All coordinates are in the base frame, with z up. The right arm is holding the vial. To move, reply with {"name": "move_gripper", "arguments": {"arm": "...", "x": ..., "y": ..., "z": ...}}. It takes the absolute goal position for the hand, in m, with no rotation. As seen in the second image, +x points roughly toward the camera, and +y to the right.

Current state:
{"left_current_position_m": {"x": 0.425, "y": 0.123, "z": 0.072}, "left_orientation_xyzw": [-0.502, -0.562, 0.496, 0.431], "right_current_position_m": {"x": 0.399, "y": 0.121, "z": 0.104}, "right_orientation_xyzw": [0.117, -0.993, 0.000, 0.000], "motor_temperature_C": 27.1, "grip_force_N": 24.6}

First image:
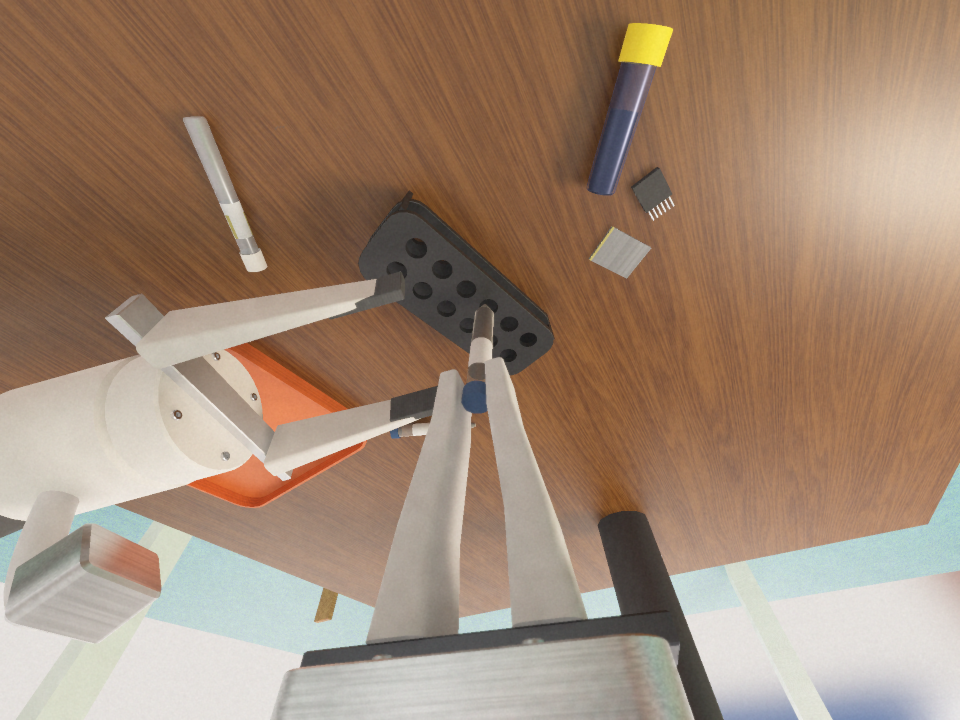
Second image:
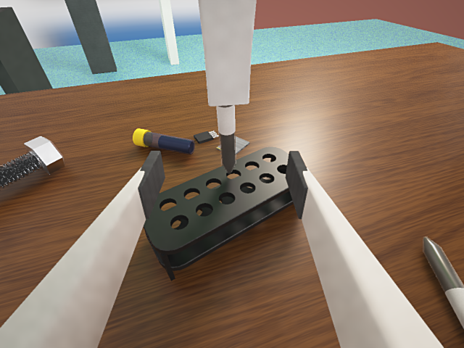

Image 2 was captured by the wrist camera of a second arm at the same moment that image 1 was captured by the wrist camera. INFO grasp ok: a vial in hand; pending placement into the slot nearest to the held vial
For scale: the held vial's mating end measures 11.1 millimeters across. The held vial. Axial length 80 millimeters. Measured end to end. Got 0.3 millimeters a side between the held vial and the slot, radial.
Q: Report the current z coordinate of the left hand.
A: 0.072 m
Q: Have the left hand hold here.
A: {"name": "move_gripper", "arguments": {"arm": "left", "x": 0.425, "y": 0.123, "z": 0.072}}
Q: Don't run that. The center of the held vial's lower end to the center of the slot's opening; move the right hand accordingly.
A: {"name": "move_gripper", "arguments": {"arm": "right", "x": 0.397, "y": 0.124, "z": 0.101}}
